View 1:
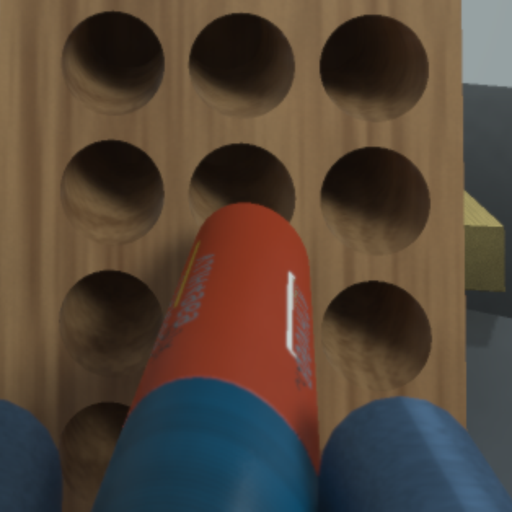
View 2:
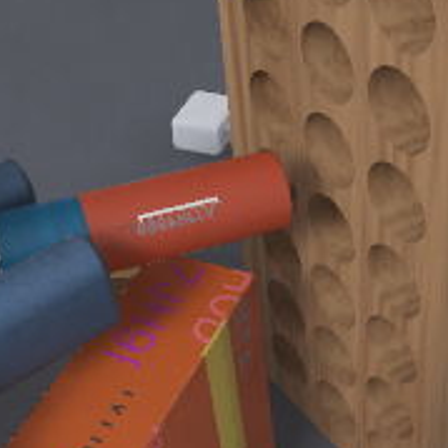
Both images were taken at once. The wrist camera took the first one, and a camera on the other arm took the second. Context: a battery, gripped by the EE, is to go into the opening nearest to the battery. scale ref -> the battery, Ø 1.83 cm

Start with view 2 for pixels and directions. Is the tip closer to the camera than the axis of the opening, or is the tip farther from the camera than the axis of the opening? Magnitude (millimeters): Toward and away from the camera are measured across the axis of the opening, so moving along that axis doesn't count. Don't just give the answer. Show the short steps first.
View 2: tip at (276, 188), opening at (328, 151)
View 1: tip at (250, 262), opening at (241, 196)
Let g be the gap along the axis, d the offset away from view 2's camera, and s the offset downward in view 2
s ≈ 2.7 mm
In view 2 it looks 14.4 mm out along the axis: 0.88 g + 0.48 d = 14.4
In view 1 it looks -1.5 mm across the axis (right is positive): -0.89 d + 0.46 s = -1.5
Solving: g = 14.7 mm, d = 3.1 mm
=> farther, 3.1 mm
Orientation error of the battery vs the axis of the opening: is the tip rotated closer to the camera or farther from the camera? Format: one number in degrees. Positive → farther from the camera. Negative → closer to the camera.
-6
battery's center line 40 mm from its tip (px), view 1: (221, 445)
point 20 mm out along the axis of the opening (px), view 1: (257, 253)
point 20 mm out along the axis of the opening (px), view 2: (257, 184)
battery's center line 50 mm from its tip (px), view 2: (63, 241)
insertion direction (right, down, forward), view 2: [0.79, -0.37, 0.50]
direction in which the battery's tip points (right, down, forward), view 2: [0.89, -0.21, 0.40]
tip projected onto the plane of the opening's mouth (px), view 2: (328, 164)
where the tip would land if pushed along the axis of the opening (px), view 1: (239, 218)
